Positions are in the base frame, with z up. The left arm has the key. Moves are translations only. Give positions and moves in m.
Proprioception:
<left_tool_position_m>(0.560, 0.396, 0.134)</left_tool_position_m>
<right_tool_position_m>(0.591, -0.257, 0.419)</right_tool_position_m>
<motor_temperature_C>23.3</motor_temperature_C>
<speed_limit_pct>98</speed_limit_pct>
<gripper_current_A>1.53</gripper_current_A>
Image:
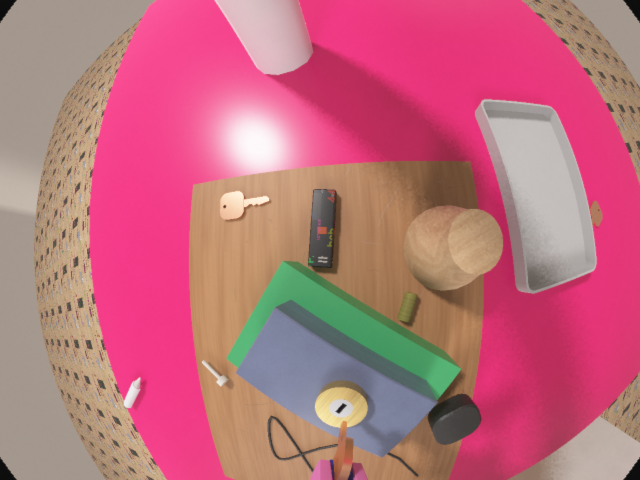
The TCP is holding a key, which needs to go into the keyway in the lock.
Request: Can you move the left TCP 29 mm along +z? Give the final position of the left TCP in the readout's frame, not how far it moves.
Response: (0.560, 0.396, 0.163)
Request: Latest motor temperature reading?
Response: 23.3 C
